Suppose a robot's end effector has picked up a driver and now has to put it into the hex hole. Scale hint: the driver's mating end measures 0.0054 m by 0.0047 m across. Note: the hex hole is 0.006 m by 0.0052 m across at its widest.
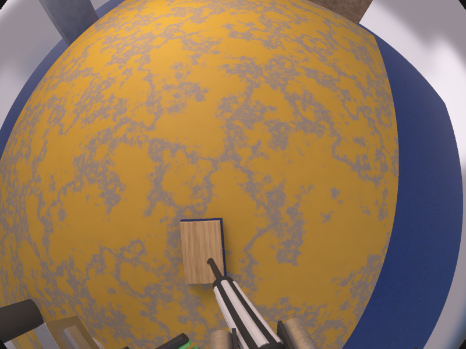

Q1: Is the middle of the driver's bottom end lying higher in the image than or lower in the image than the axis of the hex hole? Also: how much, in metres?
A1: higher, 0.006 m
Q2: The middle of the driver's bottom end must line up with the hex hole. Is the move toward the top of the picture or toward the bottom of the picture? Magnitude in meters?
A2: down, 0.006 m
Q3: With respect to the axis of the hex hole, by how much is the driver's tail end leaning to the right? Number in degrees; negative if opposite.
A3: 14
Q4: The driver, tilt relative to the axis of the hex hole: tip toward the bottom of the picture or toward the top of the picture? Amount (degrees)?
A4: up, 8°
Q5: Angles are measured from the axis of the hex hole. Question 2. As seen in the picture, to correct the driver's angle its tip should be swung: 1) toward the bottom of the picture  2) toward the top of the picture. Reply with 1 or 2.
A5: 1
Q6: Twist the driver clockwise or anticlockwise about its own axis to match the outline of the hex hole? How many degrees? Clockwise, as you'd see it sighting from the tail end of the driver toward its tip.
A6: Unclear from this view: somewhere between 36° clockwise and 11° anticlockwise. A closer look or another angle would help.
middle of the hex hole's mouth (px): (209, 262)
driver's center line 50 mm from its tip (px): (223, 285)
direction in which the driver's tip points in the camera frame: [-0.29, 0.09, 0.95]
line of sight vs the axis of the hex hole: 15°
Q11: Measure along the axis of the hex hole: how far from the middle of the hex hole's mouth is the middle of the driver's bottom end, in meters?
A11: Unclear at this size: about 0.000 to 0.019 m. A closer look would settle it.
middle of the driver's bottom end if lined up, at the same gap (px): (208, 266)
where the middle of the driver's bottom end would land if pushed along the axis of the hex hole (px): (211, 256)
